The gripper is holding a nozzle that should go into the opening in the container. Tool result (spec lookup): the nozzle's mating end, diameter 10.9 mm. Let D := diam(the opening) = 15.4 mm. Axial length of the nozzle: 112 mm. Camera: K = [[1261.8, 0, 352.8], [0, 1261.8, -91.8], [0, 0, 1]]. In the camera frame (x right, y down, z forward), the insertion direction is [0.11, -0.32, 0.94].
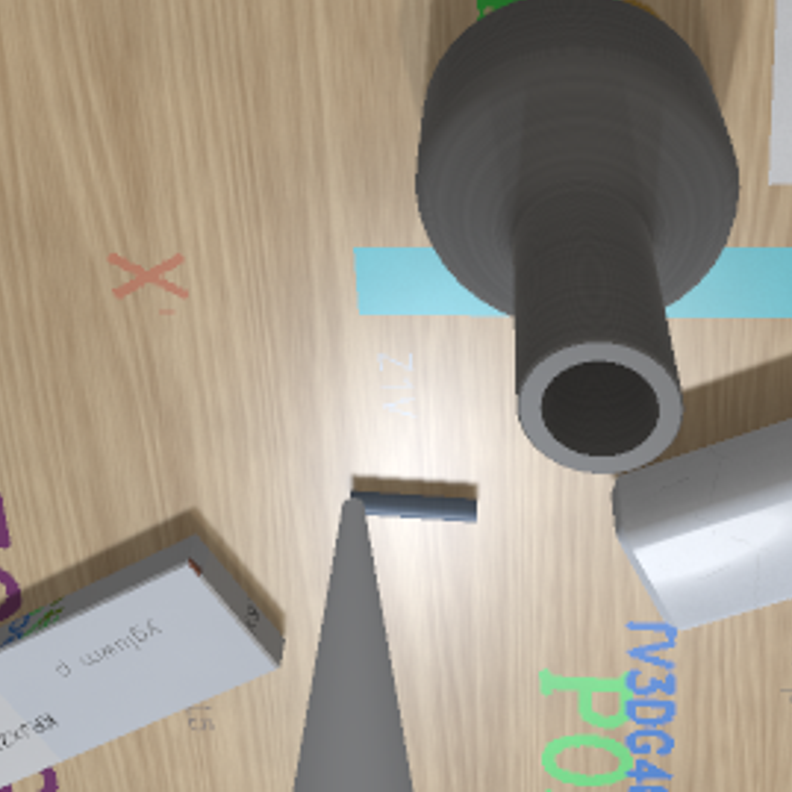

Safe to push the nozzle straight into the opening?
No. Swing the nozzle's back end 6.1 deg left, pivoting on its tip. Move the nozzle 27.5 mm right and 21.9 mm to the far side. Then slide it straight in.
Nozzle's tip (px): (353, 506)
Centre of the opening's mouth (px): (599, 409)
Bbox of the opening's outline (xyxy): [540, 360, 659, 456]
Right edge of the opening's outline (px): (659, 412)
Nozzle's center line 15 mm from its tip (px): (353, 639)
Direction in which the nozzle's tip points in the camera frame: [0.00, -0.32, 0.95]
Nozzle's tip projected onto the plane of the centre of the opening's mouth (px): (387, 260)
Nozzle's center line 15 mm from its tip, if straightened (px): (335, 639)
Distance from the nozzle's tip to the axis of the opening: 35.2 mm
